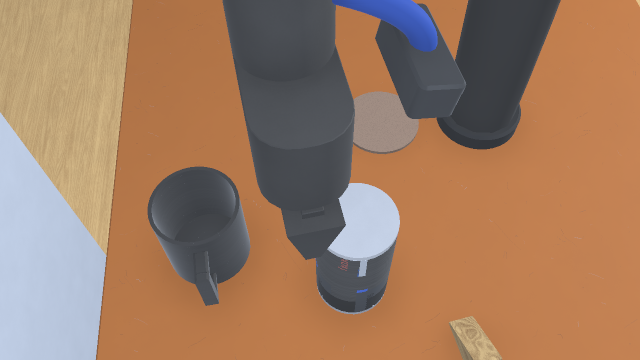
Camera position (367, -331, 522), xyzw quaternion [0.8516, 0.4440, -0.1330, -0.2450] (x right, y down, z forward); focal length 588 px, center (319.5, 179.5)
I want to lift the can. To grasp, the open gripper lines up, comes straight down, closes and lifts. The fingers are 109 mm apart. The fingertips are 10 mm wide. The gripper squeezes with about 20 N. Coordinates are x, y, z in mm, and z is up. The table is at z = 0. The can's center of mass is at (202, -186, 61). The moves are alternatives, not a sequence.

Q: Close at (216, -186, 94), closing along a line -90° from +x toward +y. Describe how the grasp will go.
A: It's held firmly, and lifts cleanly.

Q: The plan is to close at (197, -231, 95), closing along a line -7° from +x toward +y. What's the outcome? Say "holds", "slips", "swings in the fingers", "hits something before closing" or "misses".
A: misses

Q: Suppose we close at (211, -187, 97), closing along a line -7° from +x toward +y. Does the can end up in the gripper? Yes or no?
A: Yes
